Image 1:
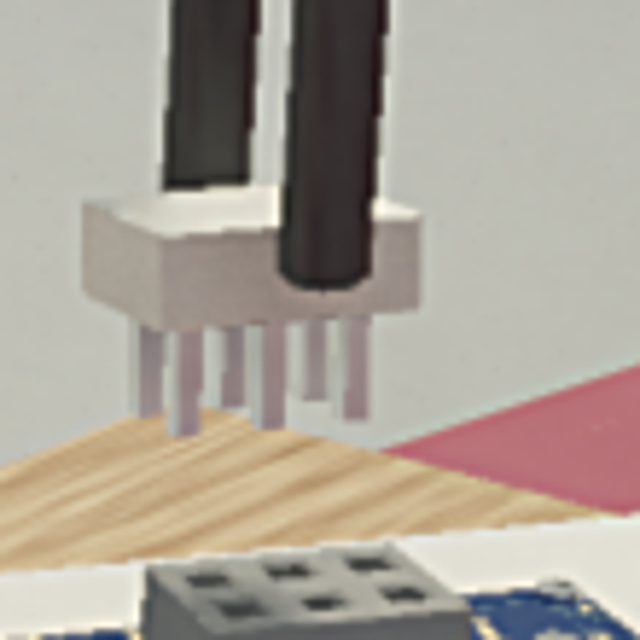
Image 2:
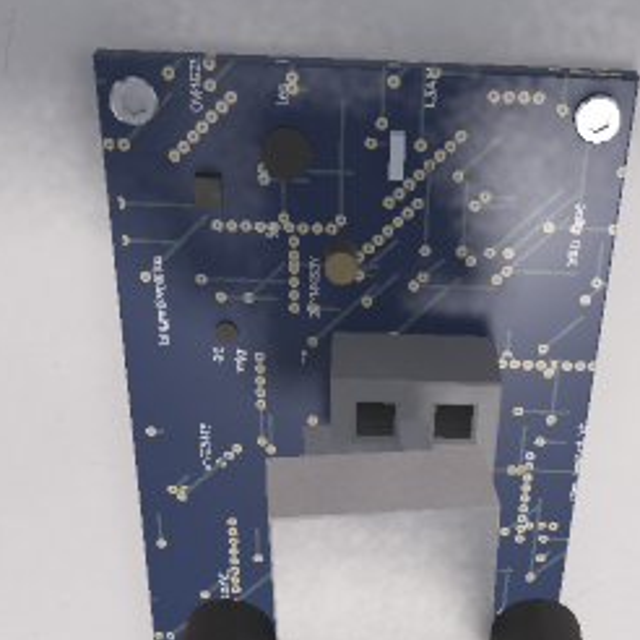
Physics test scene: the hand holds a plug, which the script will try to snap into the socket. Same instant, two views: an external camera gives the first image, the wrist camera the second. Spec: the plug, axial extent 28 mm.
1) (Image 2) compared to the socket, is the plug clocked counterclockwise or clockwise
counterclockwise
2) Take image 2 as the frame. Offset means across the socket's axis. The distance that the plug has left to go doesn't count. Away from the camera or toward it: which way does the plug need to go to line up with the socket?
away
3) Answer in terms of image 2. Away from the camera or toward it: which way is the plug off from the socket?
toward
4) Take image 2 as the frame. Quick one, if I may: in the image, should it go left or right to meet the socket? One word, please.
right
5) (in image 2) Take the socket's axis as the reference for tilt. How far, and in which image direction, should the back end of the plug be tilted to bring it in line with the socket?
5° to the left
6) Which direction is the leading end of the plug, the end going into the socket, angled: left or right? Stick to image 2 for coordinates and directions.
left
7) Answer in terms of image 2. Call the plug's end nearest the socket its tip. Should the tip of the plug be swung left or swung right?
It should be swung right.
